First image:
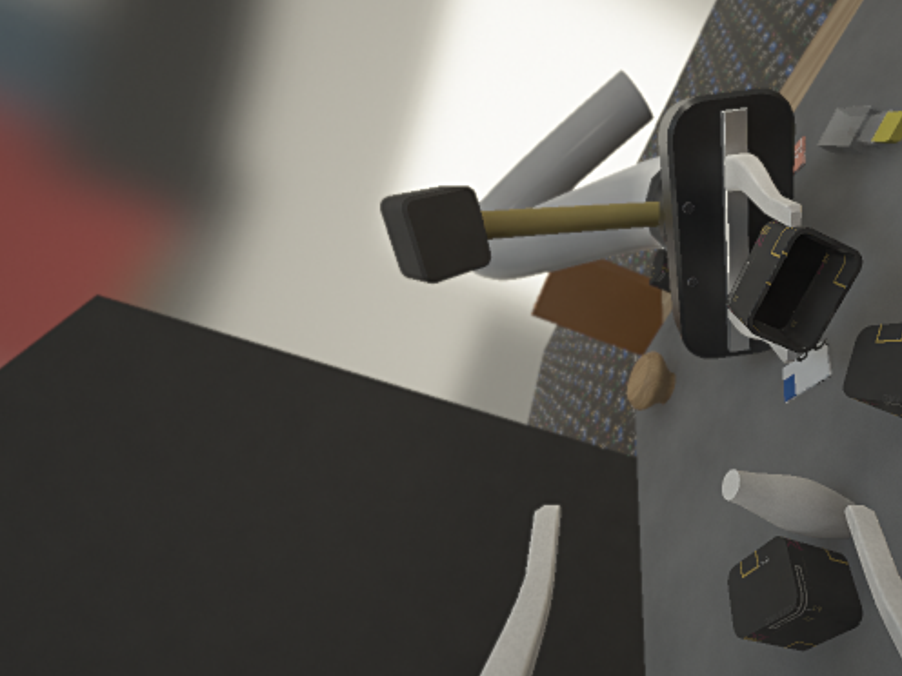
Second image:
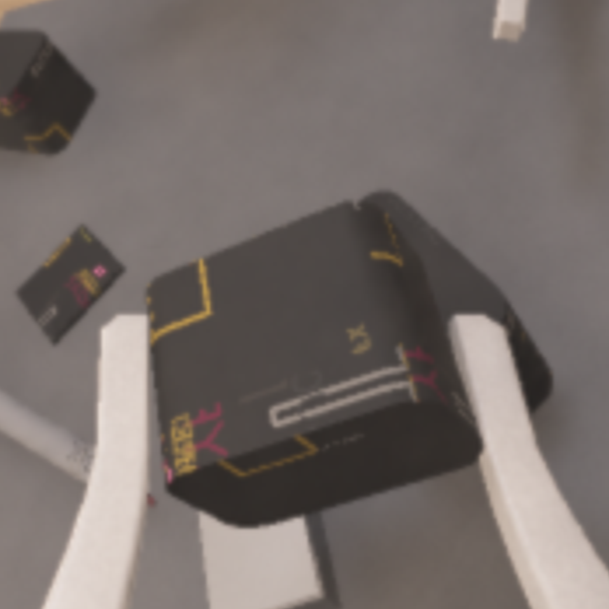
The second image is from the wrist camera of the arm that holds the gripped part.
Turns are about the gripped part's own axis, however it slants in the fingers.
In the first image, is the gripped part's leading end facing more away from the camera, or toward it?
Toward
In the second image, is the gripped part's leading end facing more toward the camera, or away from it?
Away
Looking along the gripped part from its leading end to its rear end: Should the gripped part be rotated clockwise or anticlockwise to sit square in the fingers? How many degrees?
30.8 deg anticlockwise
